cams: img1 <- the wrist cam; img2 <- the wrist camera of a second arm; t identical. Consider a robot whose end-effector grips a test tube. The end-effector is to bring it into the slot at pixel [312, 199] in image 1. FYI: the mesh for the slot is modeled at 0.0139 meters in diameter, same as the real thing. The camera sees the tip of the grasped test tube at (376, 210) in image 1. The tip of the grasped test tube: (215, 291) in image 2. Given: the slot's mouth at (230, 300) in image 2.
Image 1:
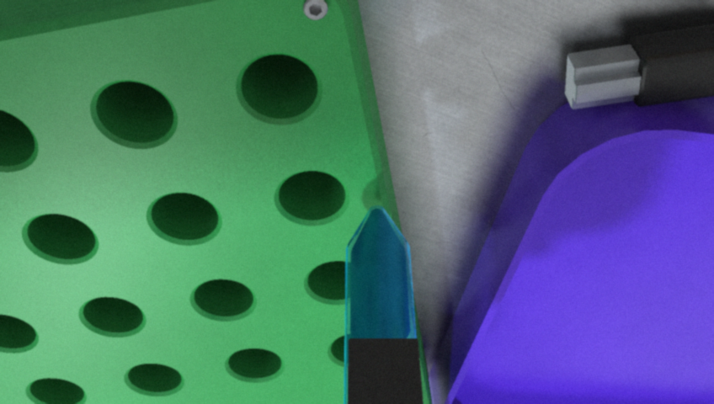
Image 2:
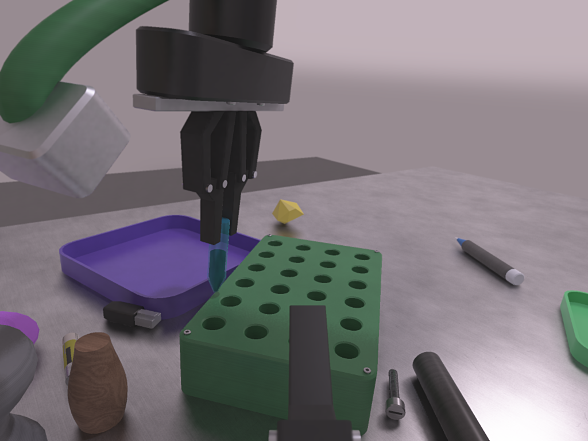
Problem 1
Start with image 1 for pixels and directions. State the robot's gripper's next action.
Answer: Swing the test tube's back end 2.8 degrees right, pivoting on its tip. Shift the test tube 13 mm left and 2 mm toward the camera. Then slide it straight in.
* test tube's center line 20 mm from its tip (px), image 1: (378, 286)
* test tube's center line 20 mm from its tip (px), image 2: (217, 265)
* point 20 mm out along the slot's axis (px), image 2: (231, 274)
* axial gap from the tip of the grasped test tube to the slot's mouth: 2 mm
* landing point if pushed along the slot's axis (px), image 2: (215, 294)
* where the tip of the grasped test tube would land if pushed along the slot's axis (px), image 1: (376, 203)
